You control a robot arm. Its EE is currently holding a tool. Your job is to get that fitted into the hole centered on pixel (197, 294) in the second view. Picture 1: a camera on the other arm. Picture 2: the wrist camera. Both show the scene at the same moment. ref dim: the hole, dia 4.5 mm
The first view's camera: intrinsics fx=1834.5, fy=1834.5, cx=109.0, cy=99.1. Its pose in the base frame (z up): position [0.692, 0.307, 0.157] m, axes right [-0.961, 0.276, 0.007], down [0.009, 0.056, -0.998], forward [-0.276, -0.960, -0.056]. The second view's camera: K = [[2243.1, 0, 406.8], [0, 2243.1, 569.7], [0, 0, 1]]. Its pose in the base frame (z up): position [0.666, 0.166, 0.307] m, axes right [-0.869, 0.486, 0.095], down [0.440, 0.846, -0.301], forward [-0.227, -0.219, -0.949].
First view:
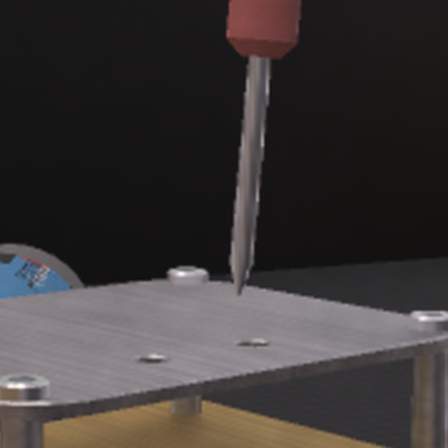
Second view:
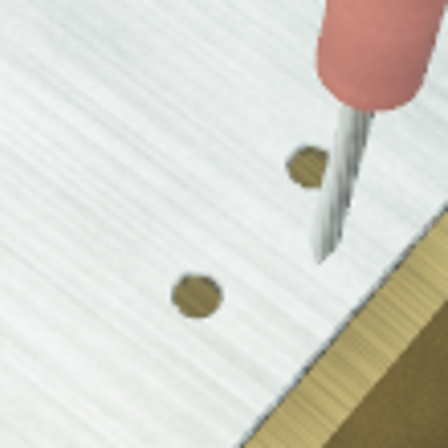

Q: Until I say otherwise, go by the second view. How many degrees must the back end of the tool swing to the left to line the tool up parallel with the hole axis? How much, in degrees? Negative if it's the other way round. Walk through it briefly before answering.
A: Bottom at (318, 263)
30 mm back along its center line: (366, 77)
If it were straight, that would be at (340, 99)
The difference has a component of 25.5 px to the right
At about 12.67 px/mm, that's 25.5 / 12.67 = 2.0 mm
Its back end leans asin(2.0 / 30) = 4° that way, so its bottom points to the left
Answer: 4

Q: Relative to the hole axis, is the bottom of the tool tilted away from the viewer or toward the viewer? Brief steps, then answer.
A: Bottom at (318, 263)
30 mm back along its center line: (366, 77)
If it were straight, that would be at (340, 99)
The difference has a component of 24.8 px away from the viewer
At about 11.23 px/mm, that's 24.8 / 11.23 = 2.2 mm
Its back end leans asin(2.2 / 30) = 4° that way, so its bottom points toward the viewer
Answer: Toward

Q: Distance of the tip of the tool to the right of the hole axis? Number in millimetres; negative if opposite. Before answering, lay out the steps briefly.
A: Bottom at (318, 263), hole at (197, 294)
Gap along the axis ≈ 8.5 mm
Pushed straight in, it lands at (313, 301)
Its miss has a component of 116.1 px to the right
Scale that way ≈ 10.58 px/mm
Offset = 116.1 / 10.58 = 11.0 mm
Answer: 11.0
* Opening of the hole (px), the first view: (151, 359)
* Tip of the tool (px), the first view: (238, 296)
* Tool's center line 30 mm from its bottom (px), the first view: (260, 56)
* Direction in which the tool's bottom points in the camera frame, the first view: [-0.09, 1.00, 0.00]
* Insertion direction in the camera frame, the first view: [-0.01, 1.00, 0.06]
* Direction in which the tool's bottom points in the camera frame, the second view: [-0.16, 0.36, 0.92]
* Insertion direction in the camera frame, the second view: [-0.10, 0.30, 0.95]
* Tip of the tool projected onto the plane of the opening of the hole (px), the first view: (237, 363)

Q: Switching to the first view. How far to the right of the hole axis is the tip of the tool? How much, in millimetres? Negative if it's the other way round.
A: 10.7

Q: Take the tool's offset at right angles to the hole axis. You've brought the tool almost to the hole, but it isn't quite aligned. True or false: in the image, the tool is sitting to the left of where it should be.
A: False
